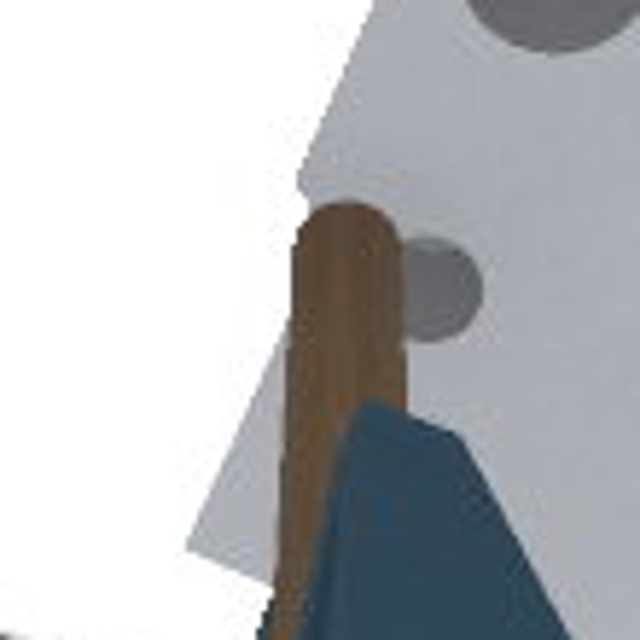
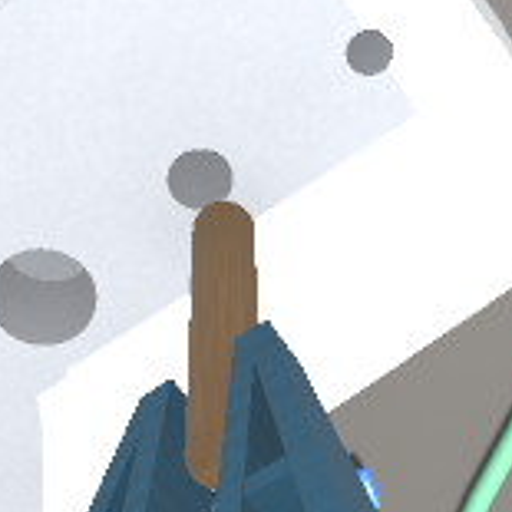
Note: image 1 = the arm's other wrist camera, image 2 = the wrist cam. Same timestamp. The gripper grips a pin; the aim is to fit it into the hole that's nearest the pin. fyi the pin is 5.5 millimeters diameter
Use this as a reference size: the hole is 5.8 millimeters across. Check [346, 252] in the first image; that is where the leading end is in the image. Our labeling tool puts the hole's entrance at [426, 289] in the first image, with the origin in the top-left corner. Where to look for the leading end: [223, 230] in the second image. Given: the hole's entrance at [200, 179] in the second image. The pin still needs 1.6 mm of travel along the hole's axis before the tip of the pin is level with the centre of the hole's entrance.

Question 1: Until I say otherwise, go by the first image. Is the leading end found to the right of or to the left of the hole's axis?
Left

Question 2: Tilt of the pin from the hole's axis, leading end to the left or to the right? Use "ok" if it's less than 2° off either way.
Left

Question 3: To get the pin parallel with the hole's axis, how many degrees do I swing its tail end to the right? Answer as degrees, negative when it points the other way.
-3

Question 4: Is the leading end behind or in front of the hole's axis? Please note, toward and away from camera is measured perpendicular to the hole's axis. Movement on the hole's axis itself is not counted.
In front

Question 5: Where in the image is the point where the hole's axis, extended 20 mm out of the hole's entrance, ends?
[411, 449]

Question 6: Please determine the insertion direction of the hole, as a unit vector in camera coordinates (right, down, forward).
[0.05, -0.45, 0.89]

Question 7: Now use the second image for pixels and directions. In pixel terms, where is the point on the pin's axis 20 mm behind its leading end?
[224, 326]

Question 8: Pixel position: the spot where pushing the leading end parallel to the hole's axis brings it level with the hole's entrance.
[223, 223]

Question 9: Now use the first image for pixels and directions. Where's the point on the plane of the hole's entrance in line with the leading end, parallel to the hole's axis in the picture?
[348, 241]

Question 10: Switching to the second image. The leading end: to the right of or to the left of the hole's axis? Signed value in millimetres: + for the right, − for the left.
+2

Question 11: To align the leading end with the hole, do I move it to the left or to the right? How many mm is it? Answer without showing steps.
2 mm left
